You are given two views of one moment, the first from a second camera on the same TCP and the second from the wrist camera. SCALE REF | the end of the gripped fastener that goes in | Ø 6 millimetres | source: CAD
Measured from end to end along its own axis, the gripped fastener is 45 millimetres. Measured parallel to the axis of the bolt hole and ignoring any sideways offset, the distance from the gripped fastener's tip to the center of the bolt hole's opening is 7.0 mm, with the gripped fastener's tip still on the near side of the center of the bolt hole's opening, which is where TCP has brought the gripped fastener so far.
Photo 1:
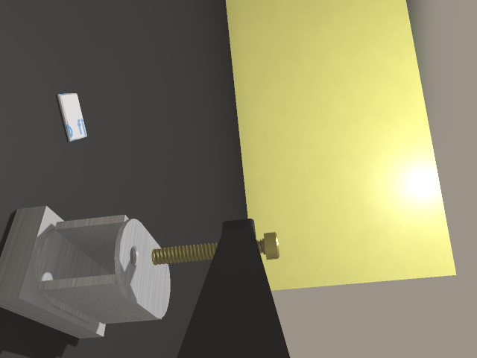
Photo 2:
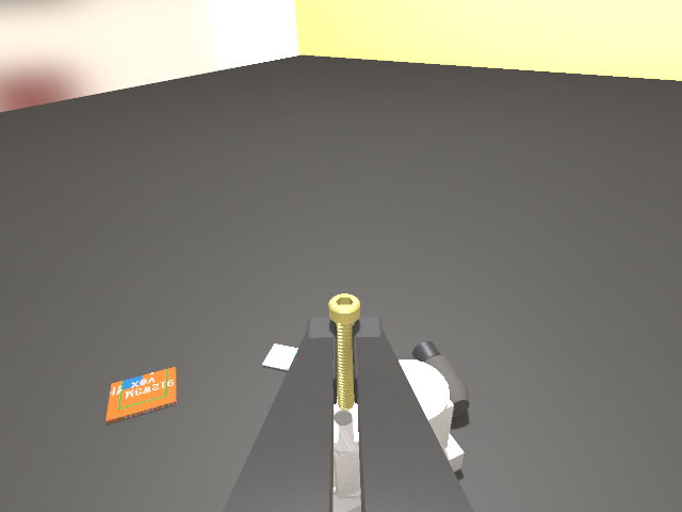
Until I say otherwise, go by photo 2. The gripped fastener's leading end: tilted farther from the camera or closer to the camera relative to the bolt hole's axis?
closer
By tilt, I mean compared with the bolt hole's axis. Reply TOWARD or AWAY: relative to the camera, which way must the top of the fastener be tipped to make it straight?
TOWARD
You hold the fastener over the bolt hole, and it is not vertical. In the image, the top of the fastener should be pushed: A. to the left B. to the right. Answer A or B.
A
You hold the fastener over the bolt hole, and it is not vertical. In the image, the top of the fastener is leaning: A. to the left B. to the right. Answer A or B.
B
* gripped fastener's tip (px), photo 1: [154, 256]
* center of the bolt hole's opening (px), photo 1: [134, 256]
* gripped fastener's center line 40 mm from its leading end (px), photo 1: [265, 246]
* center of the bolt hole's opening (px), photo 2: [343, 416]
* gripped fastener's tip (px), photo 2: [345, 403]
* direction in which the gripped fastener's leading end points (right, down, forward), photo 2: [0.02, 0.86, 0.52]
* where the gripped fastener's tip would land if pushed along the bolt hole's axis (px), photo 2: [346, 416]
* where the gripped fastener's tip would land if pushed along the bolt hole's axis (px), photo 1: [135, 258]
